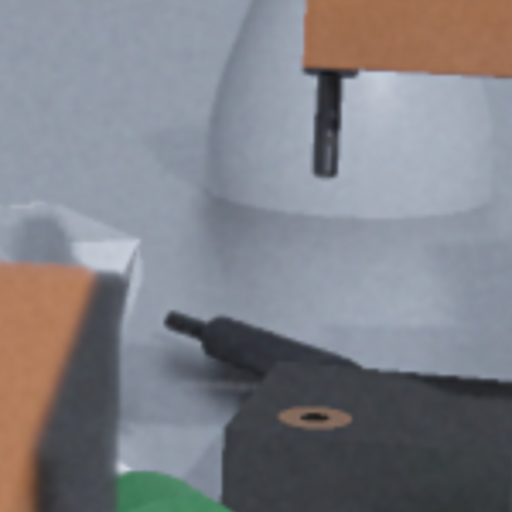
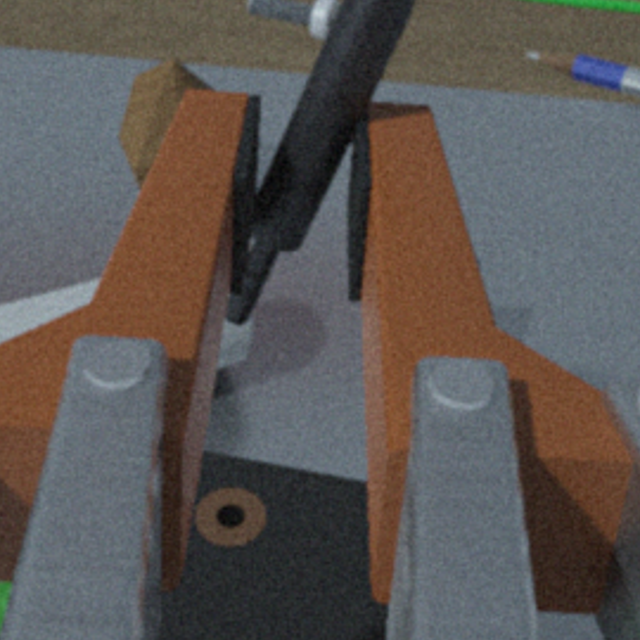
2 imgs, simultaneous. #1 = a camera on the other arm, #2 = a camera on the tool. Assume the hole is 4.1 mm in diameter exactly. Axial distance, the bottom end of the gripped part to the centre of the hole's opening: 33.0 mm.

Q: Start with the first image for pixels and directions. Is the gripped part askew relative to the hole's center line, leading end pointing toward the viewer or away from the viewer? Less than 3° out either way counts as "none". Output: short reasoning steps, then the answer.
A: If it were straight, the gripped part would be seen about 80° from end-on
It's seen about 98° from end-on
Its tail end leans 98 - 80 = 18° away from the viewer, so its leading end points toward the viewer
Answer: Toward
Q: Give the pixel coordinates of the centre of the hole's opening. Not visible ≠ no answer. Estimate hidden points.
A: (314, 417)
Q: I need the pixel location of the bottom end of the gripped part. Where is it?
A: (324, 177)
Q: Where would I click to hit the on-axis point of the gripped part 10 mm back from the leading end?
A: (328, 102)
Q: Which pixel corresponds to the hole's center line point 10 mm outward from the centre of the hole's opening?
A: (318, 345)
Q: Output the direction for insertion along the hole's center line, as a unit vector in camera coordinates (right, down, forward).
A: [-0.05, 0.99, 0.16]
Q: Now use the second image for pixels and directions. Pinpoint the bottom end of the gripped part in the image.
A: (234, 318)
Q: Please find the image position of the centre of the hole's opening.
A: (230, 516)
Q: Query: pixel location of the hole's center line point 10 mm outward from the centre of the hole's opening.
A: (233, 460)
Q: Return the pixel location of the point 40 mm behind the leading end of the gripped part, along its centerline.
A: (357, 50)
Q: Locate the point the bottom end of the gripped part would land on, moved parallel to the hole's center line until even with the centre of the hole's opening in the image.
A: (226, 515)
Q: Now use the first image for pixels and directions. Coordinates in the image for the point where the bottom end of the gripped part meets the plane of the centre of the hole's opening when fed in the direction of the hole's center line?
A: (314, 419)
